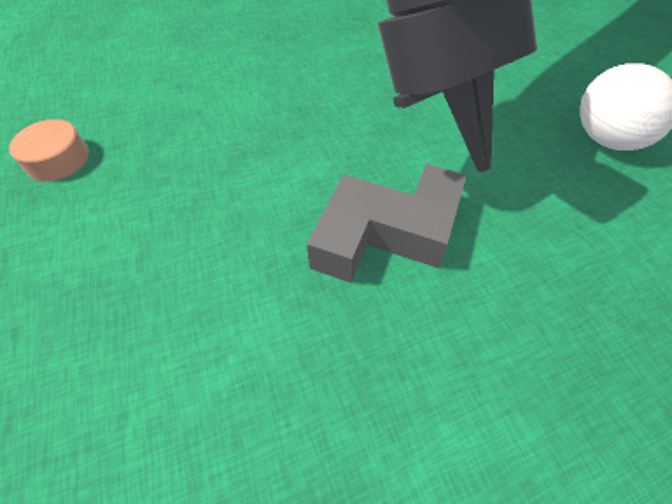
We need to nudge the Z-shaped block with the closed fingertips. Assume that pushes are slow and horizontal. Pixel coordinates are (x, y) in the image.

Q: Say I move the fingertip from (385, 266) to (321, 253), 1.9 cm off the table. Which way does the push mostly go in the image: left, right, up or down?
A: left

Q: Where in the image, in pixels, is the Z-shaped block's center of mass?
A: (390, 220)

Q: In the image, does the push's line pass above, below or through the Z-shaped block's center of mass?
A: Below it

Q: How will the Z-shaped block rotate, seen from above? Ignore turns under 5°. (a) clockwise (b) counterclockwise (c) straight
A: a
